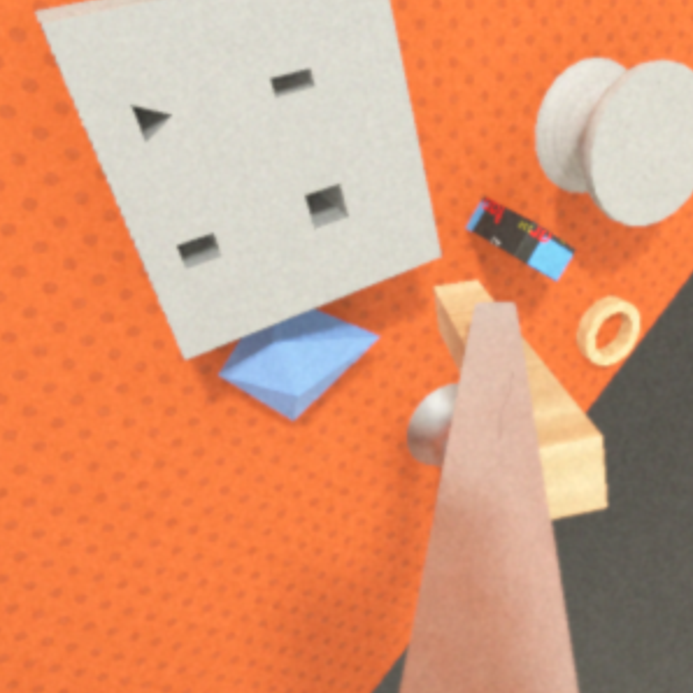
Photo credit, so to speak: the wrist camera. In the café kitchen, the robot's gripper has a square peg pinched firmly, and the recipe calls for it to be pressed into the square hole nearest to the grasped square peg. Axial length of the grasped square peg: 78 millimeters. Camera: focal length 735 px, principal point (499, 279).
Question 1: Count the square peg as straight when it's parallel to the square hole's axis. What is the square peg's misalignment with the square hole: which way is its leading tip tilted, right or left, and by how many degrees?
Right, 18 degrees
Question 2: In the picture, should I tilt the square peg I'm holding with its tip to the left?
Yes
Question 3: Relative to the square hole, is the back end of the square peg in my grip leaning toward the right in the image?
No
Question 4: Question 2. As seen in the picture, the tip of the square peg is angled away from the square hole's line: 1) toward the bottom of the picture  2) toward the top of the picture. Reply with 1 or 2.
1
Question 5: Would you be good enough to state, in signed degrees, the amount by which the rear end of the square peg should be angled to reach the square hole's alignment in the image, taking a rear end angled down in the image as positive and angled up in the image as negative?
+10°
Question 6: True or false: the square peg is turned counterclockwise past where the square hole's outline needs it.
False
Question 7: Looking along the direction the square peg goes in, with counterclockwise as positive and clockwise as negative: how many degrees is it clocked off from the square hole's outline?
-8°
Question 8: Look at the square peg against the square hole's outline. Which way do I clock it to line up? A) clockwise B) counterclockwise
B
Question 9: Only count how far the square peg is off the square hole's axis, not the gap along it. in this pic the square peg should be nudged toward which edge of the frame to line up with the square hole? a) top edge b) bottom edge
a
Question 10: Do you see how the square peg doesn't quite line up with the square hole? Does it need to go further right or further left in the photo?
It needs to go further left.
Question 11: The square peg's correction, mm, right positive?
-2.8 mm
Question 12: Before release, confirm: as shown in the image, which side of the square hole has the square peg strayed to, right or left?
Right
